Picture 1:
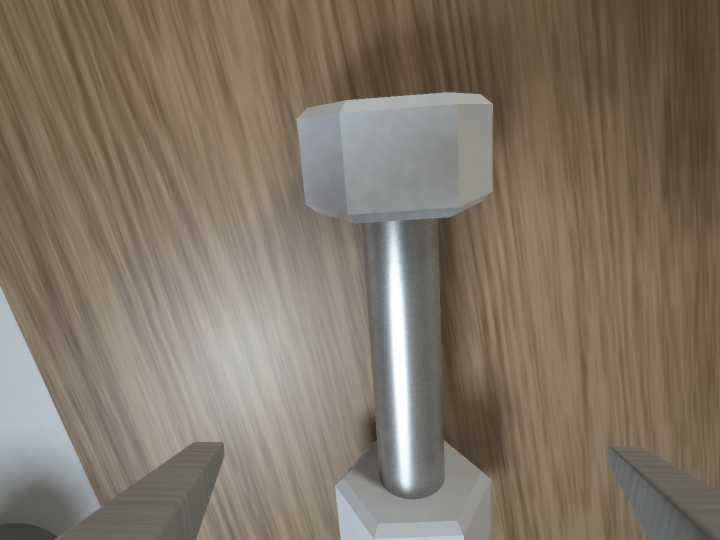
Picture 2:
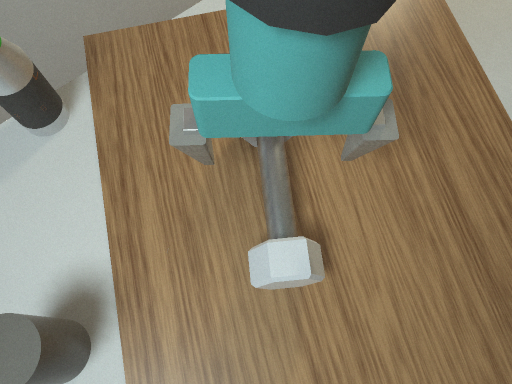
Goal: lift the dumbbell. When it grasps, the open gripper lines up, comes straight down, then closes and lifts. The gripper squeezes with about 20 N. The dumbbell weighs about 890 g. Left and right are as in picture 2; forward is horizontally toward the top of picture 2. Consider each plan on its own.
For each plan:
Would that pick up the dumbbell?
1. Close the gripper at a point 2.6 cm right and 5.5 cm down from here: Yes.
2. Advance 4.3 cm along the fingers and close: No.
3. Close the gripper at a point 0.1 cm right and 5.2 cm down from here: Yes.
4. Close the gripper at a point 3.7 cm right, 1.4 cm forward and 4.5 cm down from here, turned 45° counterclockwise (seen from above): No.
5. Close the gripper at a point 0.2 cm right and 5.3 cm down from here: Yes.
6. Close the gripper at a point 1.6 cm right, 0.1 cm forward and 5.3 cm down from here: Yes.
